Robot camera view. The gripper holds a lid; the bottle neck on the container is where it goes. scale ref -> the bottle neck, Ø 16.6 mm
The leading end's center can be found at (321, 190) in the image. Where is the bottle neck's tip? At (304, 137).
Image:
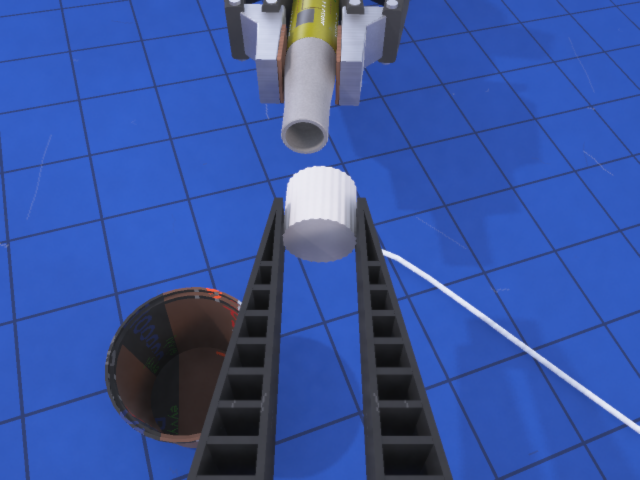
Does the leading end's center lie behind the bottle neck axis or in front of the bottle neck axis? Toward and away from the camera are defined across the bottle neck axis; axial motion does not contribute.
In front
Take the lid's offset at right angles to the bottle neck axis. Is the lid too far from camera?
No
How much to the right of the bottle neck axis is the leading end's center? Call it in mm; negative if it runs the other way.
6.9
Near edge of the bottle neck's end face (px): (305, 118)
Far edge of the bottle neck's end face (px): (303, 154)
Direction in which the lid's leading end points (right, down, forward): [0.04, -0.80, 0.59]
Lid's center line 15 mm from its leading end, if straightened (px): (319, 227)
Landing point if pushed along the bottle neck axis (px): (324, 133)
